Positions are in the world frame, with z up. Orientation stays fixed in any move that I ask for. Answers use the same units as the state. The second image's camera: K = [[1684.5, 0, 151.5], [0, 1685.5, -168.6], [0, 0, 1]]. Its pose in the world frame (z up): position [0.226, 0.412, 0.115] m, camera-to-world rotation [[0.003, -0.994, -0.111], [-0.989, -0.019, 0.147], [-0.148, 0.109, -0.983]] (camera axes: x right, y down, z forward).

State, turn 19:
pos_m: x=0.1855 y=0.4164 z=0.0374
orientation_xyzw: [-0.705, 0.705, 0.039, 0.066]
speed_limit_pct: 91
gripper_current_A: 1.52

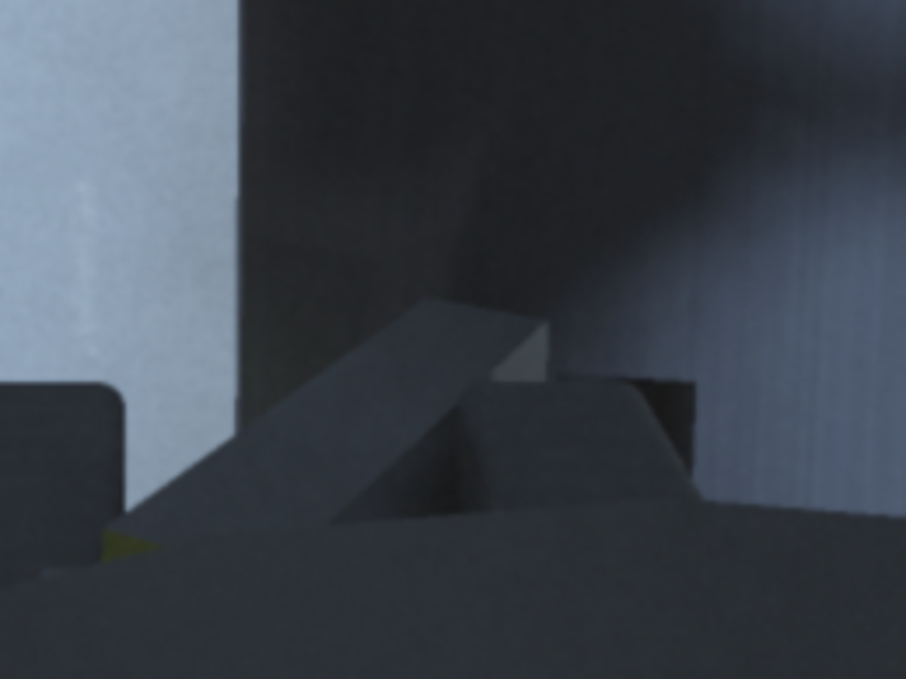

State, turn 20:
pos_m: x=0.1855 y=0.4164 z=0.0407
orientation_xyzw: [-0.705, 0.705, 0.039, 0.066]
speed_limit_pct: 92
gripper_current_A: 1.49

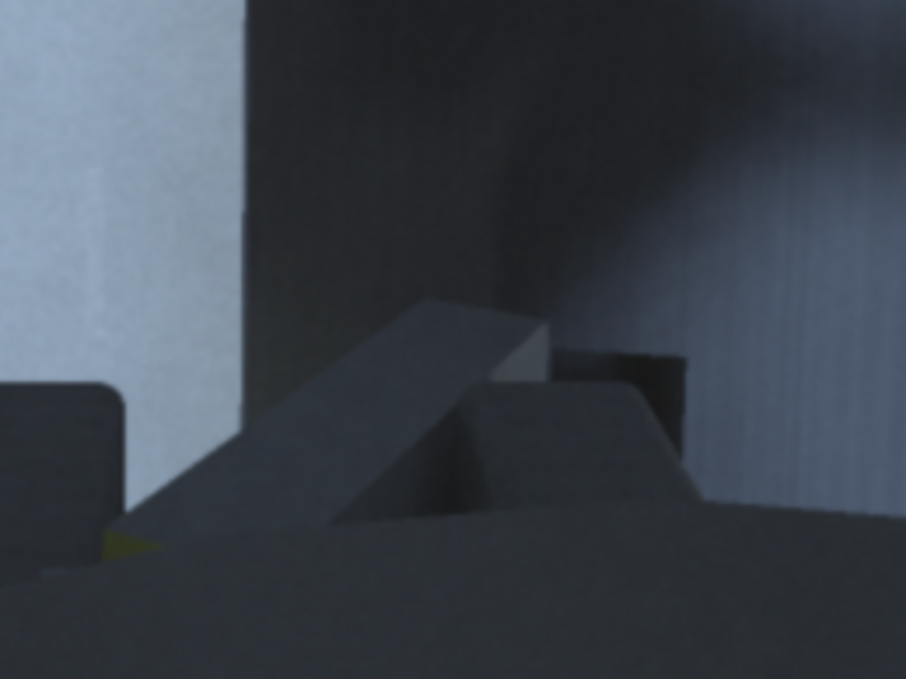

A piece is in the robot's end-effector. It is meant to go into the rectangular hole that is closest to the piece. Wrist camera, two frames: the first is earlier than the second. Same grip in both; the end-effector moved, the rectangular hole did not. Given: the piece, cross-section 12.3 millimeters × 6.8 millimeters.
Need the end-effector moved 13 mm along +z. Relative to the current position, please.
x=0.0000 y=0.0000 z=0.0130
